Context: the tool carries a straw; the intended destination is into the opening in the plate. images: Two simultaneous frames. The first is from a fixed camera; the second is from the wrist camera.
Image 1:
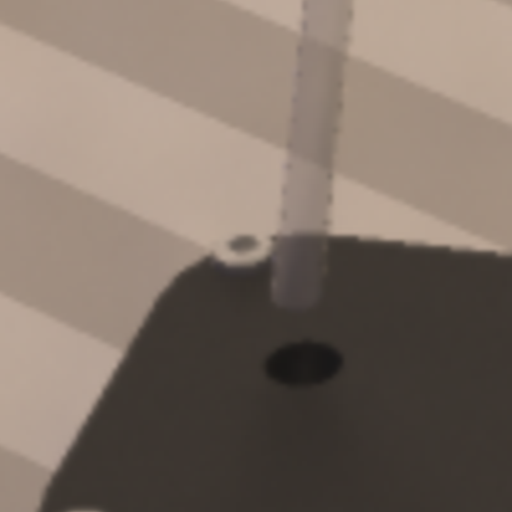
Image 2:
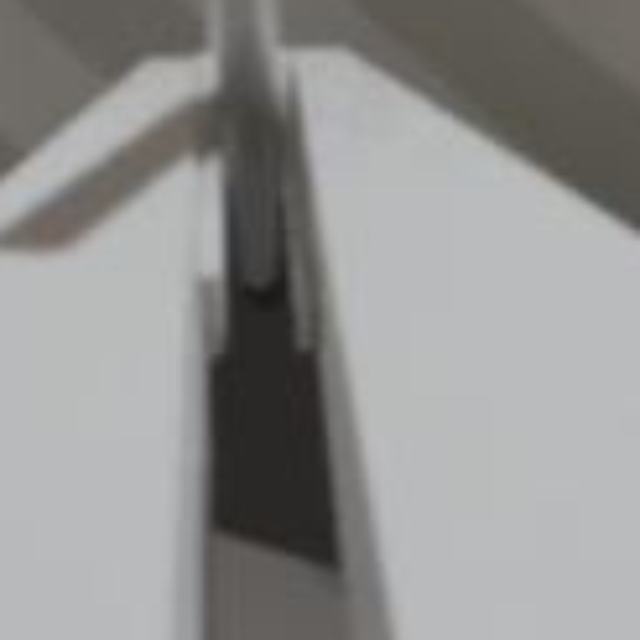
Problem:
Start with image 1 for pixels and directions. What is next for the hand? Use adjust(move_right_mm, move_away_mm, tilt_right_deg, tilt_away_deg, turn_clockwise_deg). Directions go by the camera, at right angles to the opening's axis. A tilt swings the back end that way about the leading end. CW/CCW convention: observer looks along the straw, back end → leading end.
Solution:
adjust(0.5, -1.7, -6, -3, 0)
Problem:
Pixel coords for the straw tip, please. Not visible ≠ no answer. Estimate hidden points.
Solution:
x=295, y=296
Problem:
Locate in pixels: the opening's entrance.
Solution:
x=303, y=363
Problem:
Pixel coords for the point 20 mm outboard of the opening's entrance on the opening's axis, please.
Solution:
x=299, y=171
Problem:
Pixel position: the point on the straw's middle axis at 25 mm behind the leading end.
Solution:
x=323, y=44
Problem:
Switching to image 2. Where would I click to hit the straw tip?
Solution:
x=258, y=271
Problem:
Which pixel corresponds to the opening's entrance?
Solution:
x=267, y=286
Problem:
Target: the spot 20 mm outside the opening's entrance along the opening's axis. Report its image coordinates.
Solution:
x=249, y=278
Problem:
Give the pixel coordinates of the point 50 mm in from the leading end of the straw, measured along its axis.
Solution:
x=254, y=216
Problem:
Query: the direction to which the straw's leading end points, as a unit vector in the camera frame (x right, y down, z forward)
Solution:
[0.04, 0.21, 0.98]
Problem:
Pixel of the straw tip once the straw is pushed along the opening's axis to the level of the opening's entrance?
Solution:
x=263, y=274
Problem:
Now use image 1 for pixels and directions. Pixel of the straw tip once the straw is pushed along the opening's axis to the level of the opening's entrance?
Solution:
x=297, y=352
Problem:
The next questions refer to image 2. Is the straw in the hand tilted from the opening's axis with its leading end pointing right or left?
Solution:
Left
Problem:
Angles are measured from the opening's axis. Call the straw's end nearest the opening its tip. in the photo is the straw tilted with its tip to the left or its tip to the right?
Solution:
left
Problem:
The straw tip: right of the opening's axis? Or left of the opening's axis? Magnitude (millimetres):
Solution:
Left, 1 mm
